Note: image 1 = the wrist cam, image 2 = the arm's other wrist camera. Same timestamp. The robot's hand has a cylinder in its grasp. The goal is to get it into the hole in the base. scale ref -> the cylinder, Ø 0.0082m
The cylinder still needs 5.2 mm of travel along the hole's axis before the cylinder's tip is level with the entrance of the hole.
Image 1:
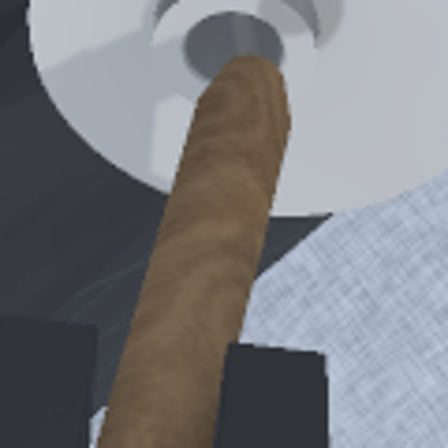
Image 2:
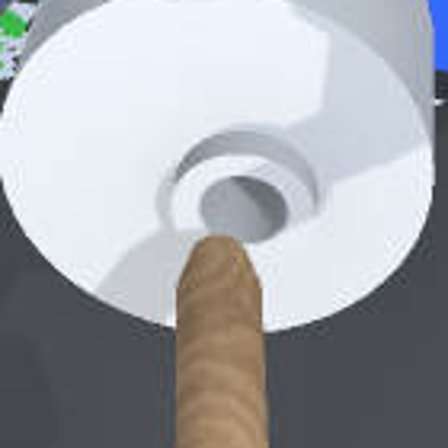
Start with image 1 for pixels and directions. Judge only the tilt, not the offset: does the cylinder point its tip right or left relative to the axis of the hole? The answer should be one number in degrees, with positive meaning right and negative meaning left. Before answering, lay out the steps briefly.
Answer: Tip at [253, 79]
30 mm back along its center line: [184, 335]
If it were straight, that would be at [228, 343]
The difference has a component of 44.0 px left
At about 13.21 px/mm, that's 44.0 / 13.21 = 3.3 mm
Its tail end leans asin(3.3 / 30) = 6° that way, so its tip points right
Final answer: 6
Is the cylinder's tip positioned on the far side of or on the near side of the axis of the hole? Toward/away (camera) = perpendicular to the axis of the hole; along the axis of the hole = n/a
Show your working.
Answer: Image 1: tip at [253, 79], hole at [234, 52]
Image 2: tip at [218, 255], hole at [242, 212]
Let g be the gap along the axis, d the offset away from image 1's camera, and s the offset to the right in image 1
s ≈ 1.9 mm
In image 1 it looks 2.2 mm out along the axis: 0.66 g + 0.75 d - 0.01 s = 2.2
In image 2 it looks 4.6 mm out along the axis: 0.63 g - 0.77 d + 0.05 s = 4.6
Solving: g = 5.2 mm, d = -1.6 mm
Final answer: near side
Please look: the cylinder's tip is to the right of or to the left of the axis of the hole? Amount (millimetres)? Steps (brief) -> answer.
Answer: Tip at [253, 79], hole at [234, 52]
Gap along the axis ≈ 5.2 mm
Pushed straight in, it lands at [256, 40]
Its miss has a component of 21.4 px right
Scale that way ≈ 11.36 px/mm
Offset = 21.4 / 11.36 = 1.9 mm
Final answer: right, 1.9 mm
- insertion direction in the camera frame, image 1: [0.14, -0.74, 0.66]
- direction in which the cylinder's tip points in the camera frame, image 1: [0.25, -0.72, 0.65]
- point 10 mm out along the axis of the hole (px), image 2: [233, 277]
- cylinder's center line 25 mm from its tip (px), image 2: [221, 440]
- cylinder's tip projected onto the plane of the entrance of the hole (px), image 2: [223, 223]
